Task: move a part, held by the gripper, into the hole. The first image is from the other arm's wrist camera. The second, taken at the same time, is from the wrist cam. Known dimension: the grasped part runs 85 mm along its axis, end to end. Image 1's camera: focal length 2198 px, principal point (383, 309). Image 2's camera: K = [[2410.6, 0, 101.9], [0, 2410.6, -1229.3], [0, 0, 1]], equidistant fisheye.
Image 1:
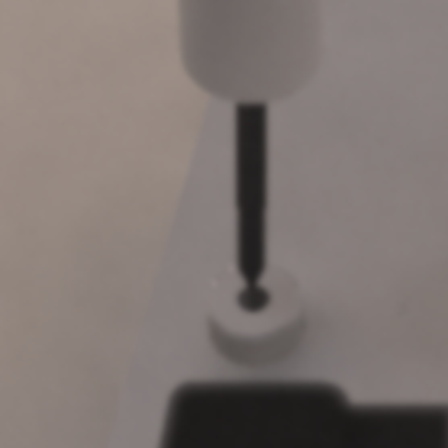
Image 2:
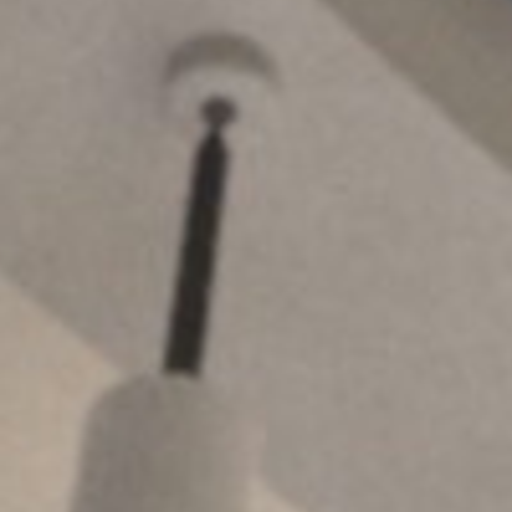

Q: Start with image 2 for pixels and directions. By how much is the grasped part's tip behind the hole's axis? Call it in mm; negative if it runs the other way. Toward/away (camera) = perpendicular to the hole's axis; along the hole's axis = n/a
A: -0.1
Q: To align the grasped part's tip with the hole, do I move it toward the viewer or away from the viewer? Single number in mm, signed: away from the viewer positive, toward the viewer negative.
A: +0.1
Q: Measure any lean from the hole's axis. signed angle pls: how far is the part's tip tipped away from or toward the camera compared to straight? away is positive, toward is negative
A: -4°
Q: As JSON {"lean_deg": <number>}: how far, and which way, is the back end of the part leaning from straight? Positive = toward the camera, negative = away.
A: {"lean_deg": -4}
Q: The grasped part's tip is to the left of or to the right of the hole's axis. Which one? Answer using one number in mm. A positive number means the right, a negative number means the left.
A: -0.1
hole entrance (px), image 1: (253, 298)
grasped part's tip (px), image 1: (251, 290)
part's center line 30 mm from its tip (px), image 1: (251, 67)
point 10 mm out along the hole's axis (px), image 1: (244, 232)
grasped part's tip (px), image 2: (216, 122)
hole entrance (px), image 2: (218, 111)
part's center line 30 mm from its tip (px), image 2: (176, 407)
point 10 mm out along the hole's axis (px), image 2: (211, 191)
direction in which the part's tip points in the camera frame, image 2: [0.12, -0.16, 0.98]
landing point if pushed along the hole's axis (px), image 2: (217, 110)
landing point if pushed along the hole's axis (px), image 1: (252, 300)
